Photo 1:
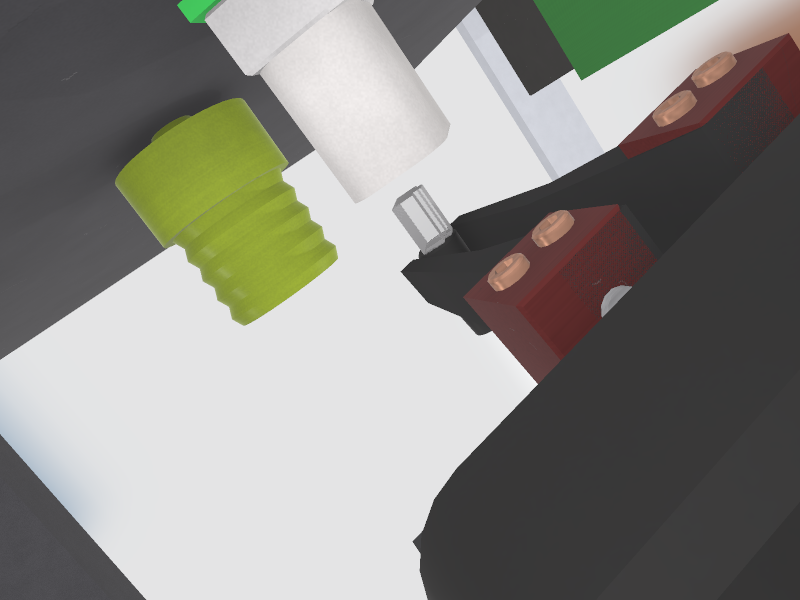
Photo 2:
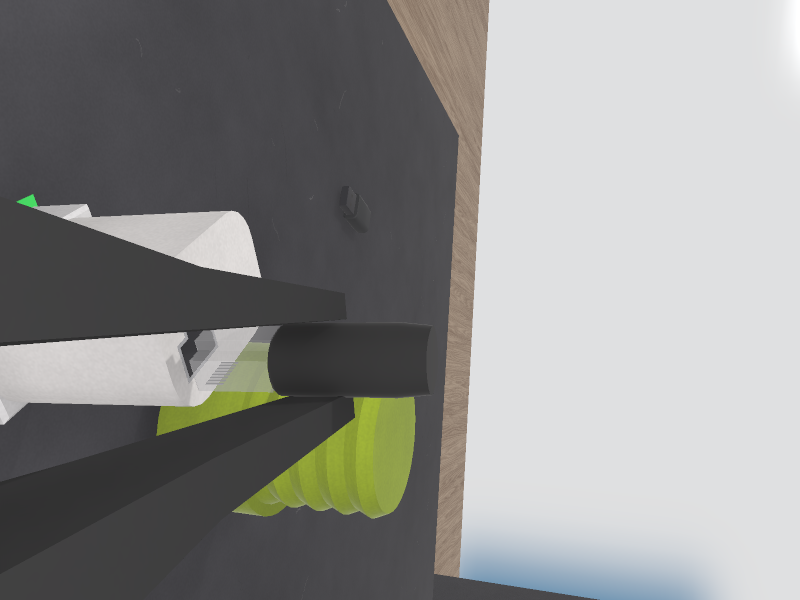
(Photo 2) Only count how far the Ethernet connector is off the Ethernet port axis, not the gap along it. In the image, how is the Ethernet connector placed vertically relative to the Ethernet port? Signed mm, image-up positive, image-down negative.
-2 mm
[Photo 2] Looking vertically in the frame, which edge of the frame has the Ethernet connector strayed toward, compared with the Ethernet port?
The bottom edge
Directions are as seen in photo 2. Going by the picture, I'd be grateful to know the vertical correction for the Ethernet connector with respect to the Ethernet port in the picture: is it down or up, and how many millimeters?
Up, 2 mm
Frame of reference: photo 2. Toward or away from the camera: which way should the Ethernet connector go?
Away from the camera
